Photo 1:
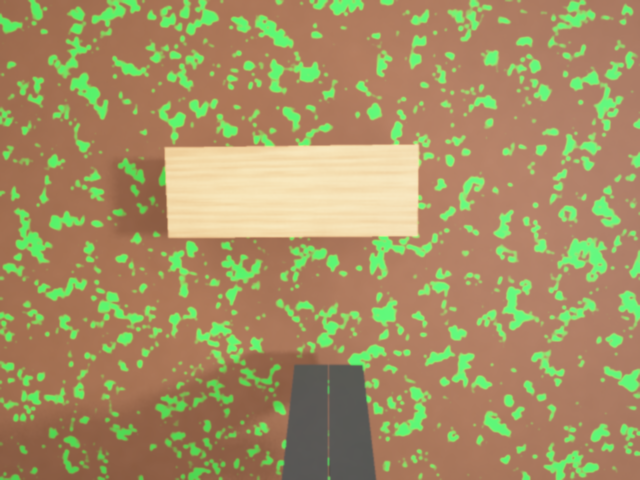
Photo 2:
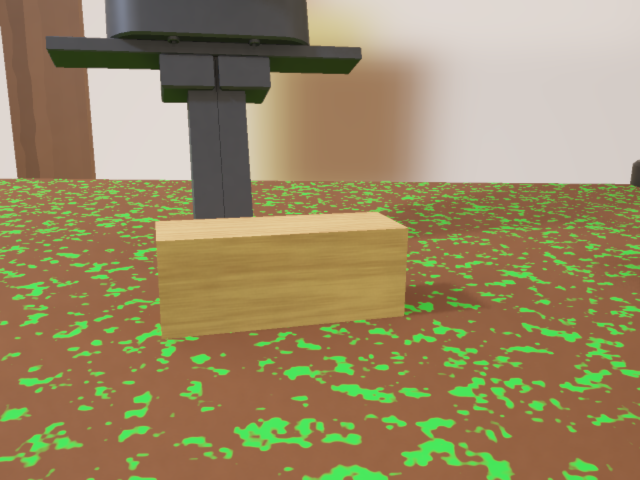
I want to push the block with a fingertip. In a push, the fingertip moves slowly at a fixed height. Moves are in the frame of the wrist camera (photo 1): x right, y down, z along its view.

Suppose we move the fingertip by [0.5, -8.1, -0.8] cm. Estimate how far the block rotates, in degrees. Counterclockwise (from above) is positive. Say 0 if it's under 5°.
37

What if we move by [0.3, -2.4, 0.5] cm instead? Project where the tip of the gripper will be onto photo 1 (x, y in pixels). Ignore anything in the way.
[337, 311]
